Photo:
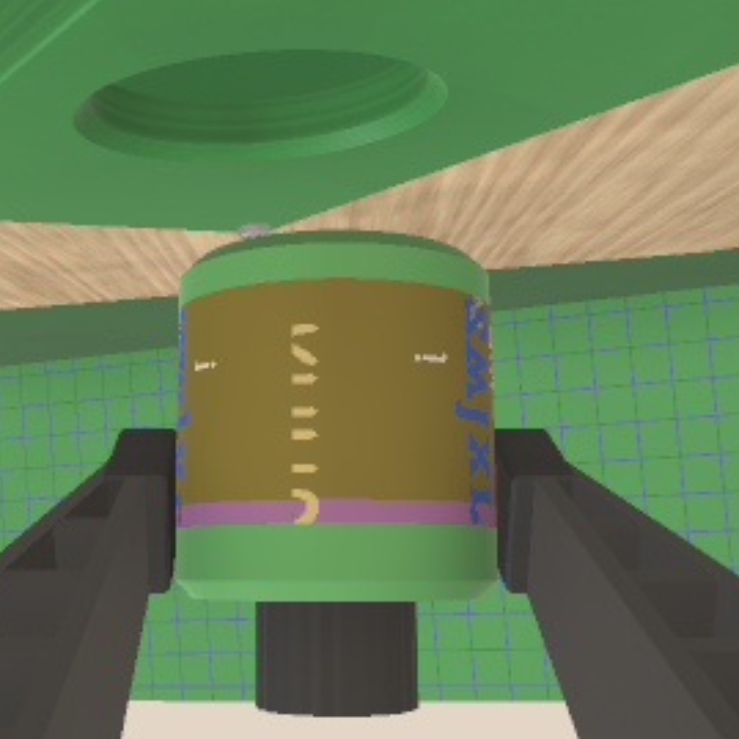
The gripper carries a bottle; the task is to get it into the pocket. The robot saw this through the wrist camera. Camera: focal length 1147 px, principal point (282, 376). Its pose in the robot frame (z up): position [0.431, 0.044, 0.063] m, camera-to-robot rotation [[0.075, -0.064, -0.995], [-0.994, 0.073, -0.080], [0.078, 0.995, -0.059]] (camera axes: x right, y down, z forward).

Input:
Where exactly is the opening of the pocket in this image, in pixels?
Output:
(261, 114)

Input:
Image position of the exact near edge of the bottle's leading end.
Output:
(335, 229)

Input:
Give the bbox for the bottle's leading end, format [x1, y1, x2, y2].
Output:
[198, 229, 470, 300]

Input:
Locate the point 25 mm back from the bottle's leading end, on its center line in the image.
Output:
(334, 479)

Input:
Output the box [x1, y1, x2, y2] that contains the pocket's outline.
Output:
[90, 56, 430, 158]

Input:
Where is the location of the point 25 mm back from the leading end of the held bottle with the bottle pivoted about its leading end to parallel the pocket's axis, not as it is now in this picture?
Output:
(350, 479)

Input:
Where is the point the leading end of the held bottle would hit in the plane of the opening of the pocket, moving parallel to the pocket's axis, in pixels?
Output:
(320, 112)

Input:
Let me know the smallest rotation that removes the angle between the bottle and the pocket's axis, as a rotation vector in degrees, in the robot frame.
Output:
[5, -6, 0]

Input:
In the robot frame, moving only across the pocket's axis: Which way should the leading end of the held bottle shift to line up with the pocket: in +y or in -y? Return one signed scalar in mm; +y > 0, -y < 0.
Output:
7.2

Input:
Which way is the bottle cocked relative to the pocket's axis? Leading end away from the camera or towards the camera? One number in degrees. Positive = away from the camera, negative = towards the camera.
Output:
6.2

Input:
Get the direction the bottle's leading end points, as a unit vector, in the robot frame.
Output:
[-0.10, -0.09, -0.99]

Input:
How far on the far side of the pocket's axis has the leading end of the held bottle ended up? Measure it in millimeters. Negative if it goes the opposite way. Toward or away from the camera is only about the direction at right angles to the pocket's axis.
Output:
0.9

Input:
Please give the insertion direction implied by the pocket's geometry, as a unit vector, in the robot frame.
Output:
[0.00, 0.00, -1.00]

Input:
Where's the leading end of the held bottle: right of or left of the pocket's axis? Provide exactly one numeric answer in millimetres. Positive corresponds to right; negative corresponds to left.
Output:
7.1

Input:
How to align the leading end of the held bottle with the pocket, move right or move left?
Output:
left
